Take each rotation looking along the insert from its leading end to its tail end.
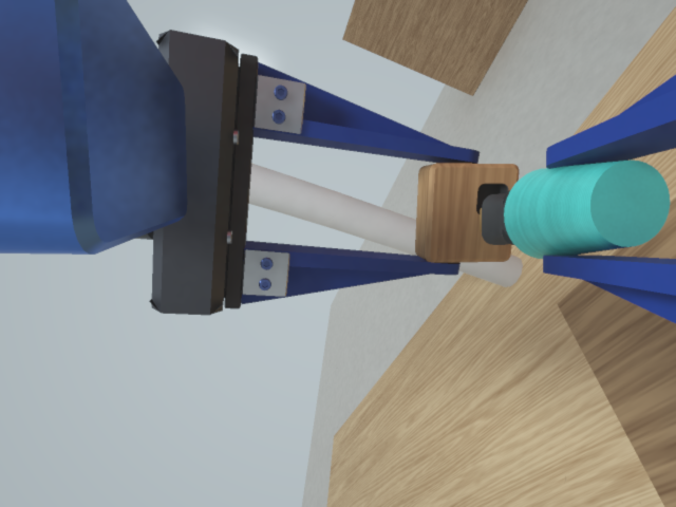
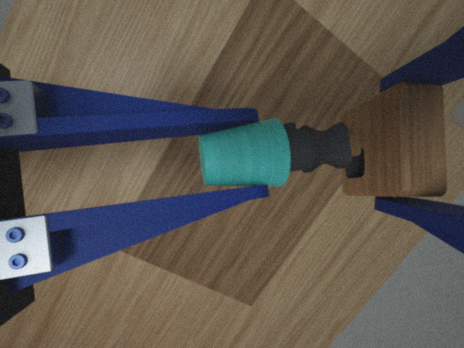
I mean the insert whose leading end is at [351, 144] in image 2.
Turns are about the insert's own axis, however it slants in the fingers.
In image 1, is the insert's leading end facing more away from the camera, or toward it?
away
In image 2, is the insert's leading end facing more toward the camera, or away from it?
away
